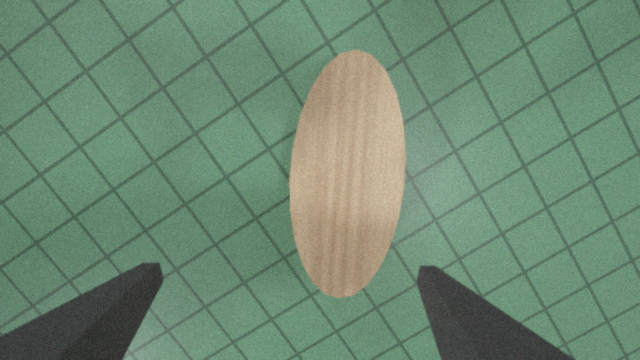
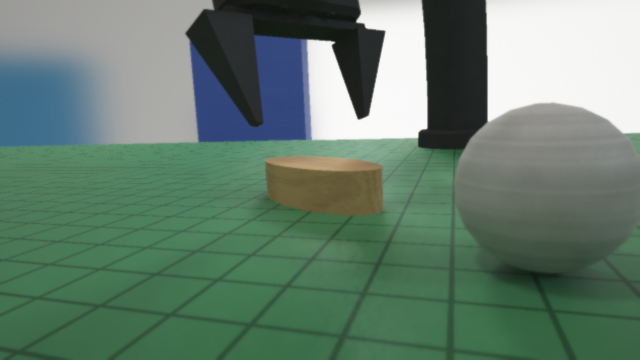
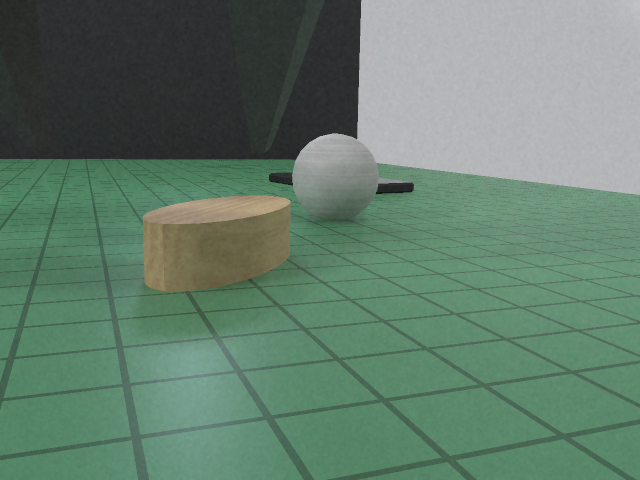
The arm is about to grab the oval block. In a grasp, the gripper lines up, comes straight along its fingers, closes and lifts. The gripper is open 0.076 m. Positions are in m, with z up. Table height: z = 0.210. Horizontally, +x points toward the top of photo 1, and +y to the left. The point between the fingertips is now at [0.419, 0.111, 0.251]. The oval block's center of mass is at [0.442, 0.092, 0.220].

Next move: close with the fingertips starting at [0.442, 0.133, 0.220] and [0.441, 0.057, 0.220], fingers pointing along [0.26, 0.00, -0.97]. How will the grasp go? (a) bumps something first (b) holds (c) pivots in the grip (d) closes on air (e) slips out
b
